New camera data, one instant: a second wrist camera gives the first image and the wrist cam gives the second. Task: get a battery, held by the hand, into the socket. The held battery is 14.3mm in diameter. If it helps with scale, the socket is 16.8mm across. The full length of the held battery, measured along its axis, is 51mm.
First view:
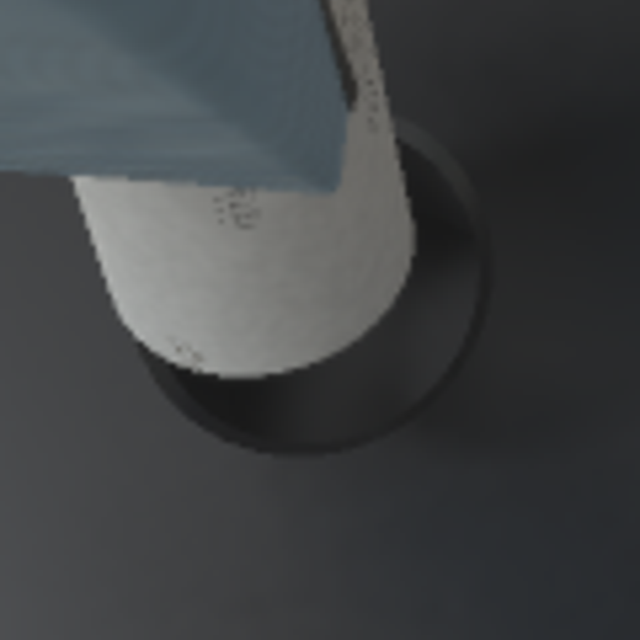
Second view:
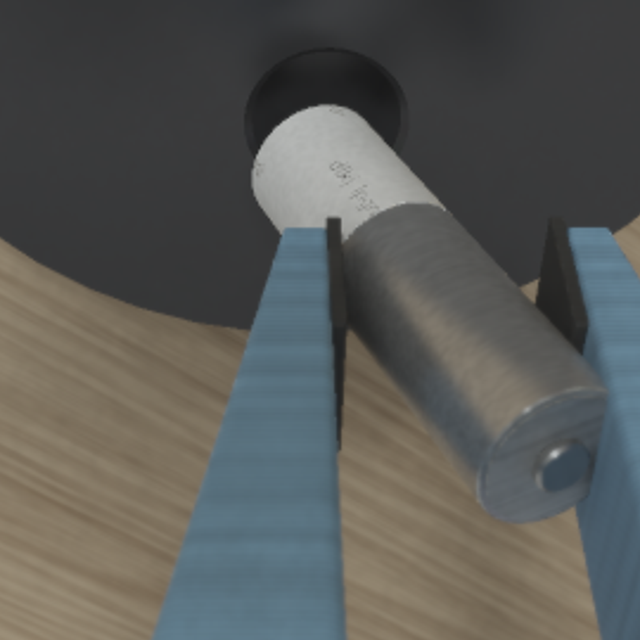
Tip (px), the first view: (262, 257)
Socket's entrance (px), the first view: (309, 275)
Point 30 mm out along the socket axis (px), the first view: (142, 70)
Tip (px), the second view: (313, 164)
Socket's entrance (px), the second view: (326, 123)
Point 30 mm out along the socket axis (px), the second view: (336, 277)
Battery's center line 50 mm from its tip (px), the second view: (556, 460)
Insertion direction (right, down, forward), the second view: [0.00, -0.61, 0.79]
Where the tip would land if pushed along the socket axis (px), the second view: (311, 124)
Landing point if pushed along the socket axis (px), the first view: (305, 308)

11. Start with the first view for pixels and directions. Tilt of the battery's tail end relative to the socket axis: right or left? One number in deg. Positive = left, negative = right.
-2

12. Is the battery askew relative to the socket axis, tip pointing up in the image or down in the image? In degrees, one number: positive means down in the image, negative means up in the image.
22

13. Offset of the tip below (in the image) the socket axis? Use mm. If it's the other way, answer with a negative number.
2
